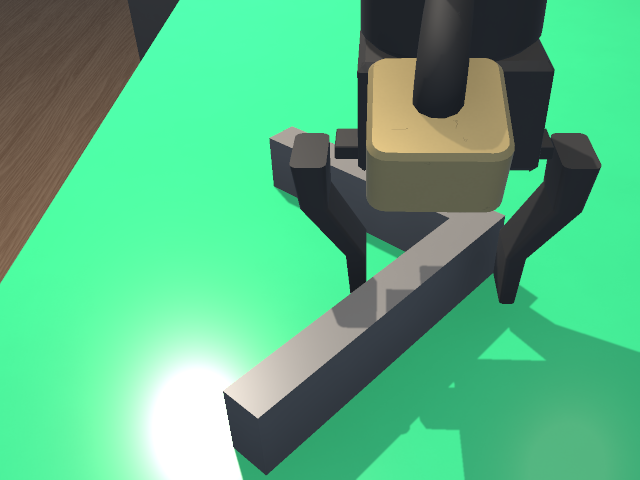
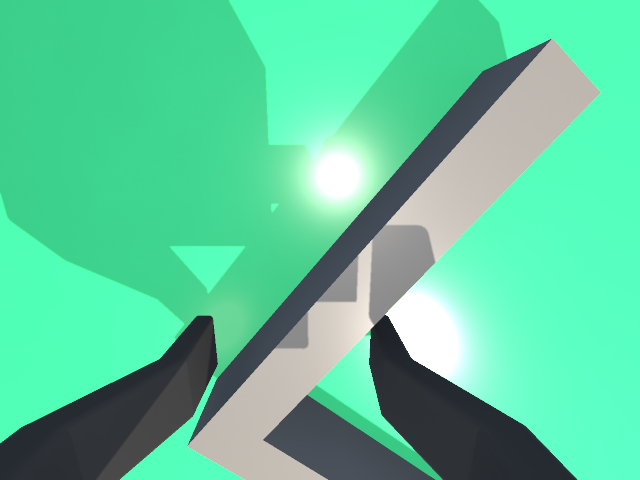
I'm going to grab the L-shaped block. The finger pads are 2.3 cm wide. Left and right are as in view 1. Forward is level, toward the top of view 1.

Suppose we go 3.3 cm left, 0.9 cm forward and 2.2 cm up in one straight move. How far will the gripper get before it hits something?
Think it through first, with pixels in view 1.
Path of the gripper's tip: (430, 285) to (359, 240)
Height above the table: 1.1 cm to 3.3 cm
After 0.9 cm, a finger hits the L-shaped block at (479, 262).
Answer: About 0.9 cm
